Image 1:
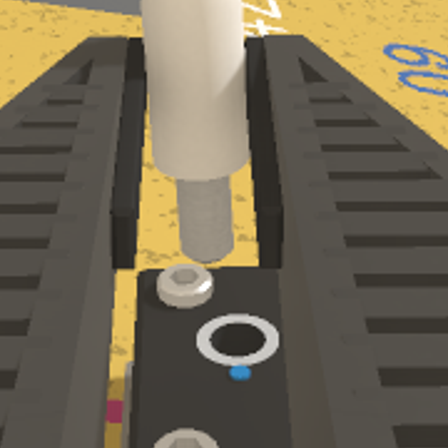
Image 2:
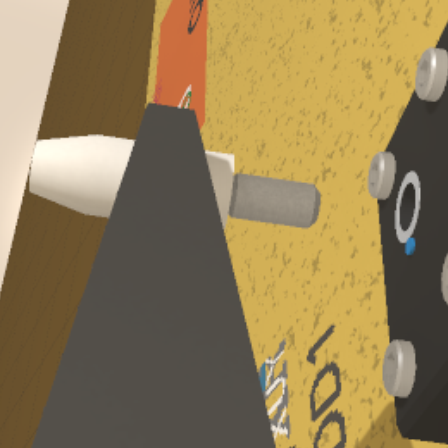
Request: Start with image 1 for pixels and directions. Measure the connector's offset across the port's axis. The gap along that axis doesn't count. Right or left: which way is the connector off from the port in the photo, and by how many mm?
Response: Left, 3 mm
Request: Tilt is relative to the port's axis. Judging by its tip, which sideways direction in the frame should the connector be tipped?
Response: Left
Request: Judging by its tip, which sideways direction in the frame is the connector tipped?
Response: Right
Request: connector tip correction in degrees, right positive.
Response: -2
